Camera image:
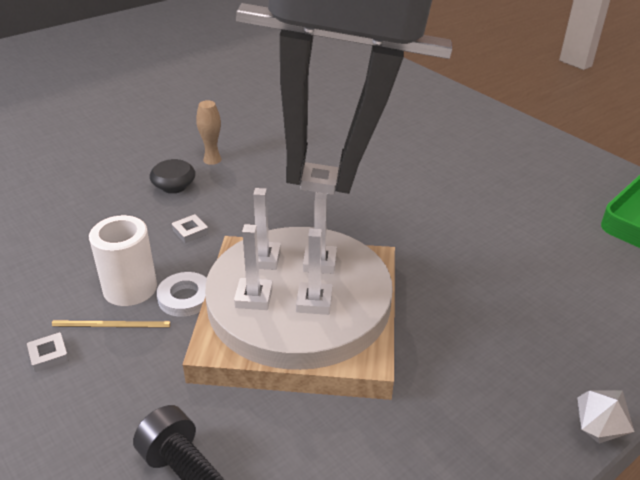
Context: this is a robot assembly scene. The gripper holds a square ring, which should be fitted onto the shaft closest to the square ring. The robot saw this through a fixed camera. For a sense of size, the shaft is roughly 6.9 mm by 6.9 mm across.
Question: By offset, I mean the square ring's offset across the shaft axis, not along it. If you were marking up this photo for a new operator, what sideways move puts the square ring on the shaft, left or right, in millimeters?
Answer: Right, 1.3 mm
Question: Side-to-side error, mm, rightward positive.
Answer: -1.3 mm
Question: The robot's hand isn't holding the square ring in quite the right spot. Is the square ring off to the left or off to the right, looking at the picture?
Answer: It's off to the left.
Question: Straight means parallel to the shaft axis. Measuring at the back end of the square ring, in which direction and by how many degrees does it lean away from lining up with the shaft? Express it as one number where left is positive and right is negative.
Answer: -6°
